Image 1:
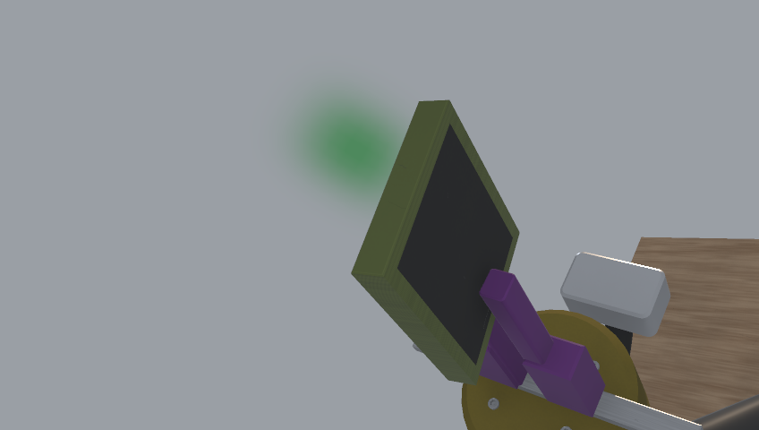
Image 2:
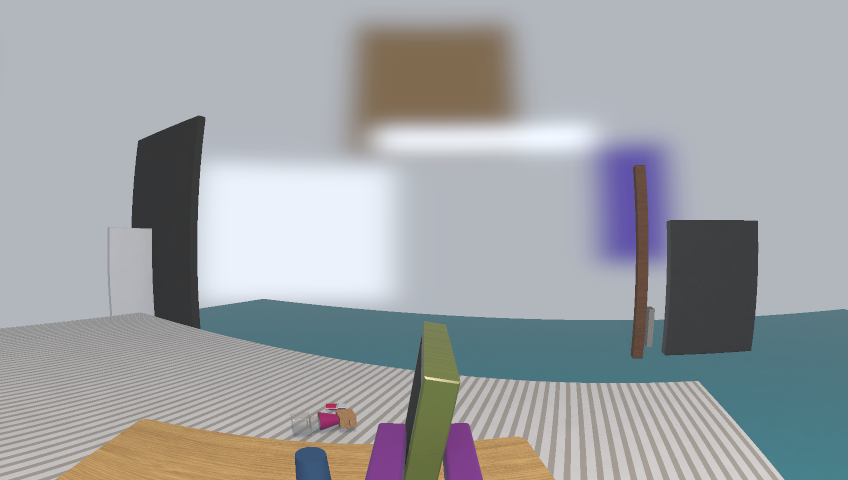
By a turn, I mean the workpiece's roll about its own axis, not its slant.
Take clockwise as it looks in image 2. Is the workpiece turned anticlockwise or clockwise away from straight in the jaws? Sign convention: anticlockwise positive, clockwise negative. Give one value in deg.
-10
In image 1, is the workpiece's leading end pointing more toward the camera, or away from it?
Toward
